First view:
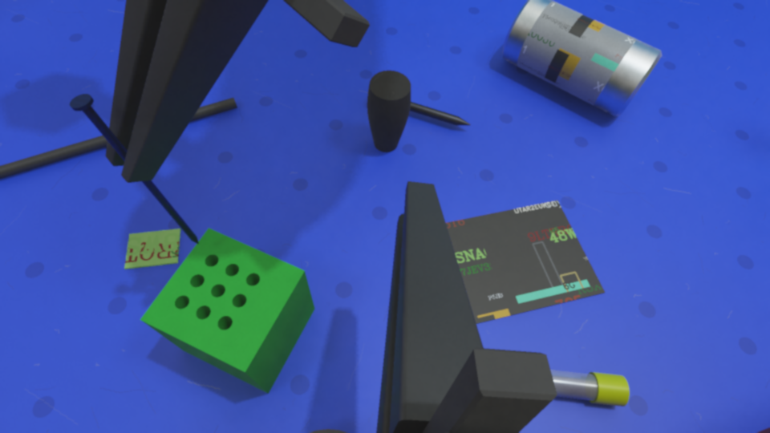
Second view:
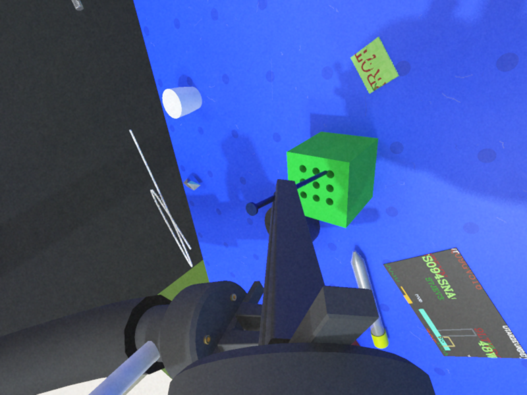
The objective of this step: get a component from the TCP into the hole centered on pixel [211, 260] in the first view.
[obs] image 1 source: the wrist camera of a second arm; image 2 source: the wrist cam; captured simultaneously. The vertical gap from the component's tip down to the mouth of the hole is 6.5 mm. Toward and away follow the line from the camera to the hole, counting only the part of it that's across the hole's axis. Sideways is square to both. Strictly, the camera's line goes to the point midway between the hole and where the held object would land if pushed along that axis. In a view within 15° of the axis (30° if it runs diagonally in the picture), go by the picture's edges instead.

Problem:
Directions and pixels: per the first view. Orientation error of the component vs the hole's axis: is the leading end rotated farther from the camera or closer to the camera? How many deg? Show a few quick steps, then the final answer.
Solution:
If it were straight, the component would be seen about 33° from end-on
It's seen about 42° from end-on
Its back end leans 42 - 33 = 9° farther from the camera, so its leading end points closer to the camera
=> closer, 9 degrees
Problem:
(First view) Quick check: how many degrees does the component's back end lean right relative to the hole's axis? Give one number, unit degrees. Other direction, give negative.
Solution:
-3
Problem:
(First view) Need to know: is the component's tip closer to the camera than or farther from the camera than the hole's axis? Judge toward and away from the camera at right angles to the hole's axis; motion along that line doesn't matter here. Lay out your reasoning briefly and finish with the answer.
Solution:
The first view: leading end at (198, 243), hole at (211, 260)
The second view: leading end at (327, 171), hole at (330, 174)
Let g be the gap along the axis, d the offset away from the first view's camera, and s the offset to the right in the first view
s ≈ -0.5 mm
In the first view it looks 7.8 mm out along the axis: 0.5 g + 0.87 d = 7.8
In the second view it looks -0.2 mm out along the axis: 0.58 g - 0.78 d - 0.24 s = -0.2
Solving: g = 6.5 mm, d = 5.2 mm
=> farther
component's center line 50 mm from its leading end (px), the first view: (120, 149)
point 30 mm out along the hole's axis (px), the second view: (302, 196)
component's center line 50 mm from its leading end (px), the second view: (276, 196)
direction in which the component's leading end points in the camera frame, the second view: [0.59, -0.28, 0.75]
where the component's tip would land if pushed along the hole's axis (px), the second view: (333, 166)
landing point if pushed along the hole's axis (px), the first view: (203, 251)
